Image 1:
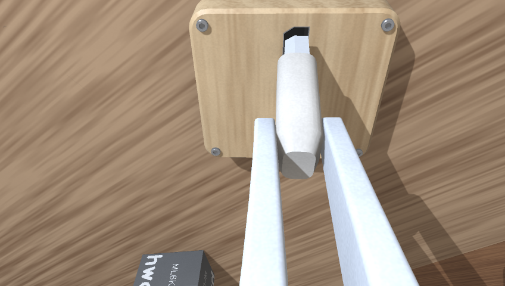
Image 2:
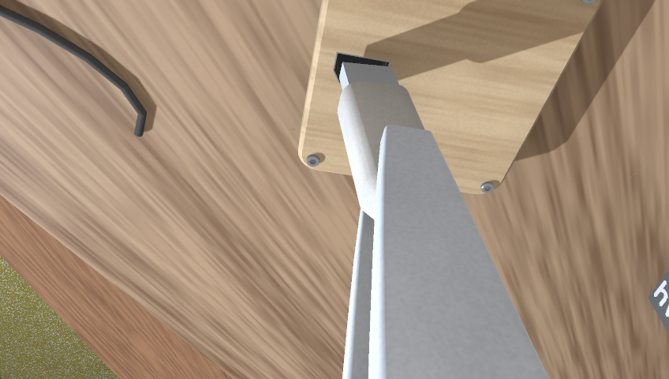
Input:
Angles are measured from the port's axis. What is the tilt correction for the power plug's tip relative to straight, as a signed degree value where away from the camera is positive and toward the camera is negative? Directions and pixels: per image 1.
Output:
+9°
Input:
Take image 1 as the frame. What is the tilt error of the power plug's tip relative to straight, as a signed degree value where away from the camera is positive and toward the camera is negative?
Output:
-9°
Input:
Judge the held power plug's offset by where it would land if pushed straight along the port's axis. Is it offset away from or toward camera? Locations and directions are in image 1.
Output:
Away
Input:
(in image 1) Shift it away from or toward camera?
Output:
Toward
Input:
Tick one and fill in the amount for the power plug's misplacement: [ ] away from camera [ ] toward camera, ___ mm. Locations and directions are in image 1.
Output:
Away from camera, 1.0 mm
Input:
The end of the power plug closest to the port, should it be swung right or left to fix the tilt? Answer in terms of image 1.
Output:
It should be swung left.
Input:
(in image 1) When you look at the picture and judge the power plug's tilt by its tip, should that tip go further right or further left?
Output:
The tip should go further left.
